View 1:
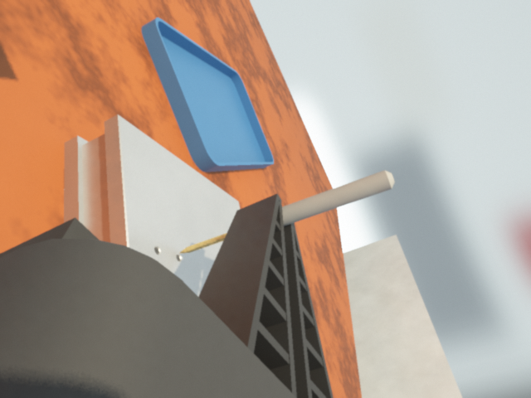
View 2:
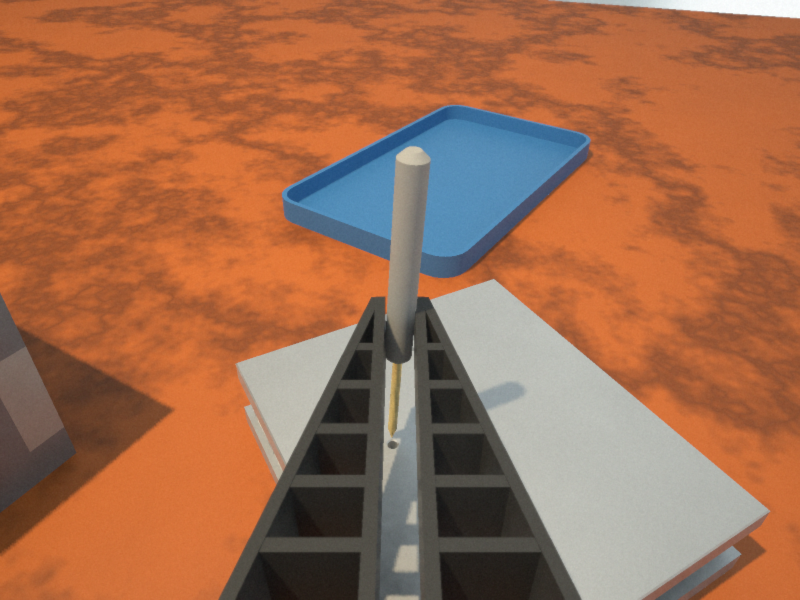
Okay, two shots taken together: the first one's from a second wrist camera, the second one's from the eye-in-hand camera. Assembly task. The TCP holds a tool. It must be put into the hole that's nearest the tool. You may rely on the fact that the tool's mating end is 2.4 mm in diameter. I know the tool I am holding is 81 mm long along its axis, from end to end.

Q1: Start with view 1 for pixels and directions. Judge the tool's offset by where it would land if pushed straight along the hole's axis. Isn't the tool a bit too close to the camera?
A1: No

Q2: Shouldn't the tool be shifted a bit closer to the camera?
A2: Yes

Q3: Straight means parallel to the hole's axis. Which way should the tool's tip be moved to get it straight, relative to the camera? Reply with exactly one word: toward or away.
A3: away

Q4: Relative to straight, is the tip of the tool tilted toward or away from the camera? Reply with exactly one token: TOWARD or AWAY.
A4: TOWARD

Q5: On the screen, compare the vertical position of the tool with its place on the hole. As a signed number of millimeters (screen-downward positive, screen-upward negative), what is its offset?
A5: -1.6 mm

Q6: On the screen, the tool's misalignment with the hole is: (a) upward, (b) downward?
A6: (a) upward

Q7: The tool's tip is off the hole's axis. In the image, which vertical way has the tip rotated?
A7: Up

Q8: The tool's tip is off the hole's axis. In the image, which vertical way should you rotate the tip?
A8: Down

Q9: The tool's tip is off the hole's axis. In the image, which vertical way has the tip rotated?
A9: Up
